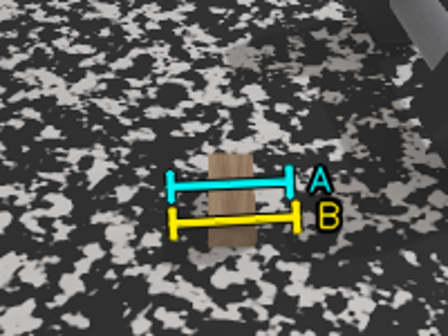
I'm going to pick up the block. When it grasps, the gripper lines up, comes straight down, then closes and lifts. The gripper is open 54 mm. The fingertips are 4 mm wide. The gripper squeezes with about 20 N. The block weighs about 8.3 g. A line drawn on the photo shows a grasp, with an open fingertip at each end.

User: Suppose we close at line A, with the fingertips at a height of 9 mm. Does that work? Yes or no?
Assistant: Yes
